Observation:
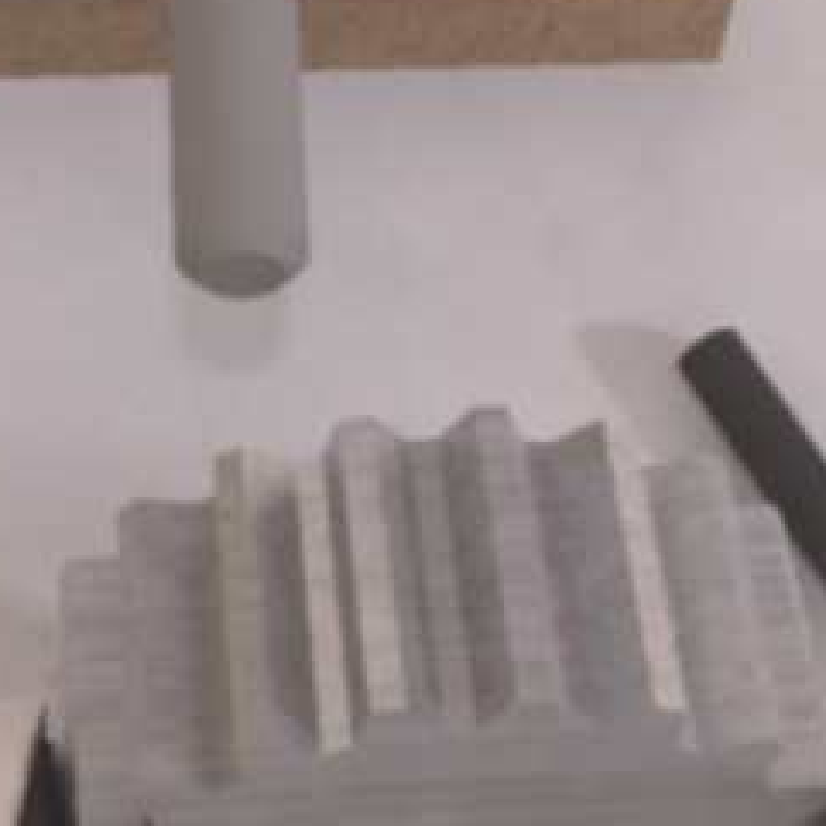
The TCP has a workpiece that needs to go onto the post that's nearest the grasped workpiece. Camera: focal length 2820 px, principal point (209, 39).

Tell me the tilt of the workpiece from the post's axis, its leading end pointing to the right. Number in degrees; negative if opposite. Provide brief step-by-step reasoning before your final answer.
Leading end at (419, 618)
10 mm back along its center line: (438, 771)
If it were straight, that would be at (431, 779)
The difference has a component of 7.3 px to the right
At about 17.3 px/mm, that's 7.3 / 17.3 = 0.4 mm
Its rear end leans asin(0.4 / 10) = 2° that way, so its leading end points to the left
Final answer: -2
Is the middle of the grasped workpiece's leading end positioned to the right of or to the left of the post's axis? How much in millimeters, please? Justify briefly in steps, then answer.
Leading end at (419, 618), post at (243, 276)
Gap along the axis ≈ 18.3 mm
Pushed straight on, it lands at (398, 350)
Its miss has a component of 150.8 px to the right
Scale that way ≈ 16.04 px/mm
Offset = 150.8 / 16.04 = 9.4 mm
Final answer: Right, 9.4 mm
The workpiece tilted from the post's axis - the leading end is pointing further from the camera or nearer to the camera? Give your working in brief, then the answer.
If it were straight, the workpiece would be seen about 66° from end-on
It's seen about 61° from end-on
Its rear end leans 66 - 61 = 5° nearer to the camera, so its leading end points further from the camera
Final answer: Further
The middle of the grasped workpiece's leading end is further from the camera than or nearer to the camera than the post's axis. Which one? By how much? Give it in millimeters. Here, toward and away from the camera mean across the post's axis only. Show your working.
Leading end at (419, 618), post at (243, 276)
Gap along the axis ≈ 18.3 mm
Pushed straight on, it lands at (398, 350)
Its miss has a component of 83.2 px further from the camera
Scale that way ≈ 7.98 px/mm
Offset = 83.2 / 7.98 = 10.4 mm
Final answer: Further, 10.4 mm
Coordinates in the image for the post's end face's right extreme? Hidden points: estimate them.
(289, 273)
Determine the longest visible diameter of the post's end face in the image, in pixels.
92 px
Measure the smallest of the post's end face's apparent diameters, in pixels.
47 px
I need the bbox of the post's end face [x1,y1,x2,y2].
[197, 252, 288, 299]
